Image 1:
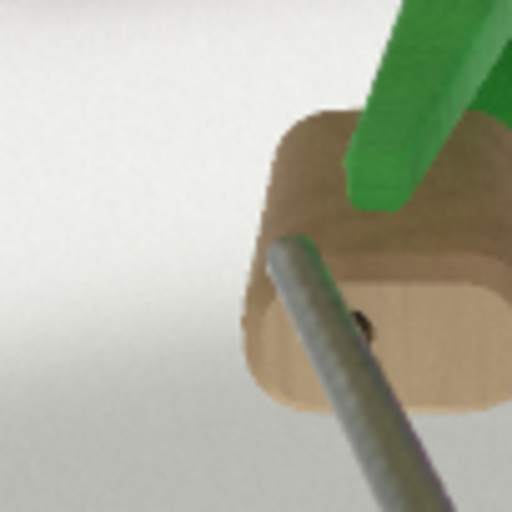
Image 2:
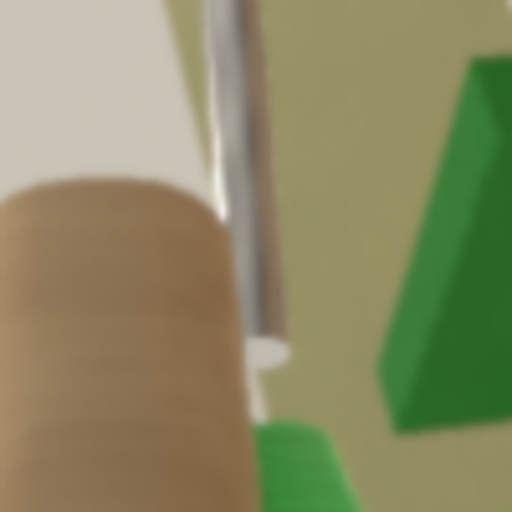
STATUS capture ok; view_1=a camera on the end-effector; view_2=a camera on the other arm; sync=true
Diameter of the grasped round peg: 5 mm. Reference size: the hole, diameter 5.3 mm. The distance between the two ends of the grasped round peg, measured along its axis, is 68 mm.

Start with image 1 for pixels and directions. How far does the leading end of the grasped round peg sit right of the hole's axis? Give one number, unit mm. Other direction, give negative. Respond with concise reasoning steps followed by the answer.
Tip at (291, 258), hole at (346, 333)
Gap along the axis ≈ 4.7 mm
Pushed straight in, it lands at (295, 235)
Its miss has a component of 63.2 px left
Scale that way ≈ 10.52 px/mm
Offset = 63.2 / 10.52 = 6.0 mm
=> -6.0

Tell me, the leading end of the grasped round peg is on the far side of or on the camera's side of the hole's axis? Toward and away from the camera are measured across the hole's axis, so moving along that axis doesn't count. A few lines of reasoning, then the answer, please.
Image 1: tip at (291, 258), hole at (346, 333)
Image 2: tip at (257, 353), hole at (120, 358)
Let g be the gap along the axis, d the offset away from image 1's camera, and s the offset to the right in image 1
s ≈ -6.0 mm
In image 1 it looks -6.4 mm out along the axis: 0.49 g + 0.87 d + 0.03 s = -6.4
In image 2 it looks -0.1 mm out along the axis: 0.71 g - 0.08 d + 0.7 s = -0.1
Solving: g = 4.7 mm, d = -9.8 mm
=> camera's side

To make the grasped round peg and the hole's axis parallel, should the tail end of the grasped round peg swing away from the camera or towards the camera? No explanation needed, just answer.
away
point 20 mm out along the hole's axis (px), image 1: (336, 445)
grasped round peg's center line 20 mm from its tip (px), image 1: (343, 362)
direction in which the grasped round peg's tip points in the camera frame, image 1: [-0.22, -0.51, 0.83]
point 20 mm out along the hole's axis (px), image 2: (112, 180)
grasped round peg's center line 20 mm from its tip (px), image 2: (242, 136)
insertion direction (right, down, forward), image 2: [-0.06, 0.69, -0.72]
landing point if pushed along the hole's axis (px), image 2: (262, 399)

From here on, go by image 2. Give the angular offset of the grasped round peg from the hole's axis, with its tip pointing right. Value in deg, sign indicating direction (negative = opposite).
-2

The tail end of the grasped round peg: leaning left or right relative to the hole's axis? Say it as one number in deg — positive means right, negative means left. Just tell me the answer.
2

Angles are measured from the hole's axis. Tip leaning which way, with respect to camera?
Away from the camera.
